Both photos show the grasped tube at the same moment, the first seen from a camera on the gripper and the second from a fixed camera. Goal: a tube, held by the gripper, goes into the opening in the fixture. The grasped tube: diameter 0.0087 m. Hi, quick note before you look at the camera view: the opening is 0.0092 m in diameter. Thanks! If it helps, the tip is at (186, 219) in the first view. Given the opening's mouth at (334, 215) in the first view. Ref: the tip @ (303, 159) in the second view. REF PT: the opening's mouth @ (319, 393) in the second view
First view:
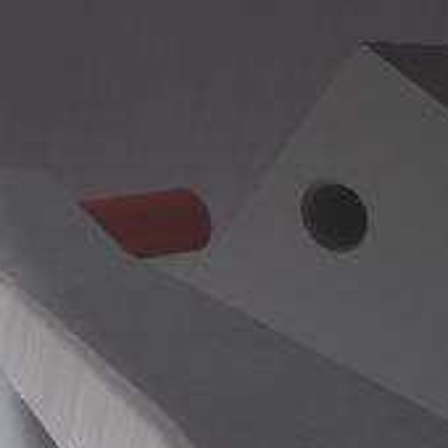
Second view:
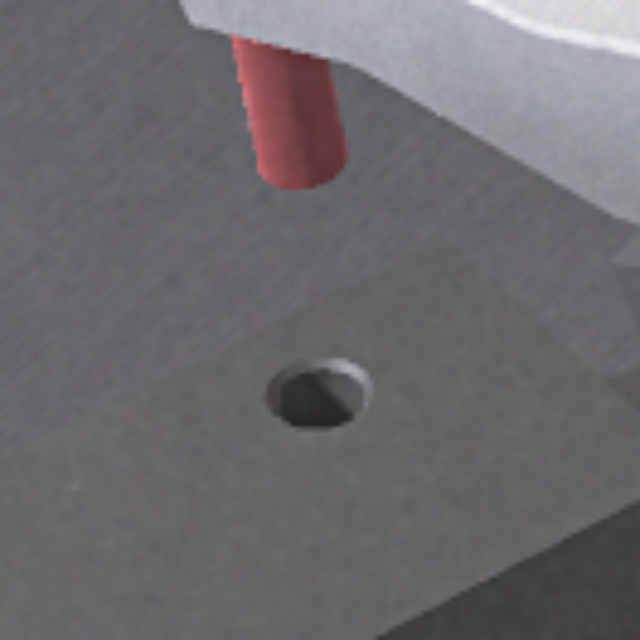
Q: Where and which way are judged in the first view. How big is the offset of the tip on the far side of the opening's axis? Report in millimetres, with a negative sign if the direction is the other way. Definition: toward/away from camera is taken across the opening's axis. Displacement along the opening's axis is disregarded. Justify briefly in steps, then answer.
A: The first view: tip at (186, 219), opening at (334, 215)
The second view: tip at (303, 159), opening at (319, 393)
Let g be the gap along the axis, d the offset away from the first view's camera, and s the offset downward in the first view
s ≈ -0.2 mm
In the first view it looks 17.5 mm out along the axis: 0.61 g + 0.79 d = 17.5
In the second view it looks 1.2 mm across the axis (right is positive): -0.97 d - 0.23 s = 1.2
Solving: g = 30.2 mm, d = -1.2 mm
=> -1.2
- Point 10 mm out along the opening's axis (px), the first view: (285, 217)
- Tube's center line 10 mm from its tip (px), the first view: (128, 227)
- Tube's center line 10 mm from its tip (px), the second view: (287, 82)
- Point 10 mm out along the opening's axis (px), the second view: (310, 317)
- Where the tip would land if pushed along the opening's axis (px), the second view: (331, 392)
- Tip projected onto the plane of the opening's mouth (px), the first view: (341, 213)
